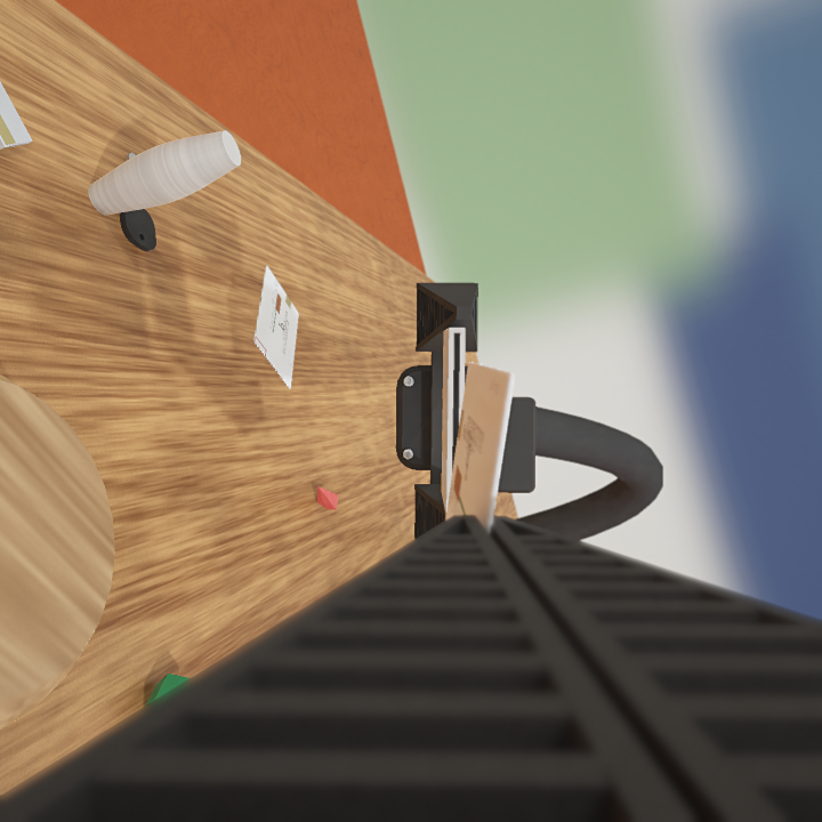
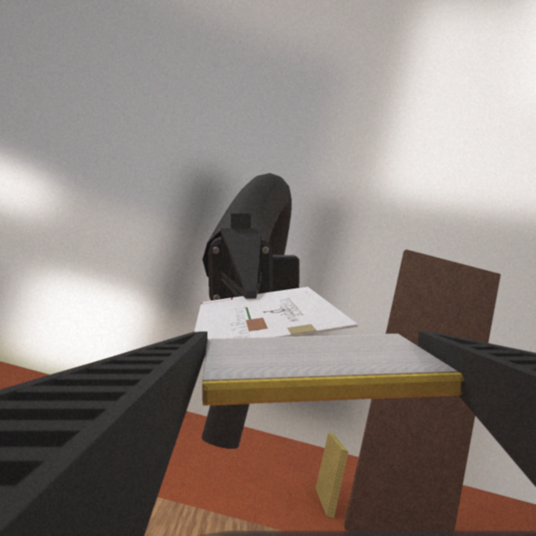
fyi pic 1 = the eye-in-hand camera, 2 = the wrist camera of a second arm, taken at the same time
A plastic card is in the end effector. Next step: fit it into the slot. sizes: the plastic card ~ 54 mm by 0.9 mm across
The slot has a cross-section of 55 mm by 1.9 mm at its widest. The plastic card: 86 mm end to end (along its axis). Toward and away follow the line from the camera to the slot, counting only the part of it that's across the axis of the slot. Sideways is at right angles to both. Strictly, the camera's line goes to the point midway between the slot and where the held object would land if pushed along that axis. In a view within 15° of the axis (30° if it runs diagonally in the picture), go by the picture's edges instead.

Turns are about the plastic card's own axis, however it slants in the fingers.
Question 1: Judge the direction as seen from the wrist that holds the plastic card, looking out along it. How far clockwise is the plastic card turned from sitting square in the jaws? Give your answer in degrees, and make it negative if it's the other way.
7

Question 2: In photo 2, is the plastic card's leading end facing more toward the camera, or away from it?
toward

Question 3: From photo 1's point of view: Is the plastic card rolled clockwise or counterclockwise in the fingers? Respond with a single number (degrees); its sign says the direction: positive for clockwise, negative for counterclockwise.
7

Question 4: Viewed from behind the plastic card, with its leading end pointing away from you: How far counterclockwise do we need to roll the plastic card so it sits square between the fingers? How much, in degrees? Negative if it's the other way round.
7
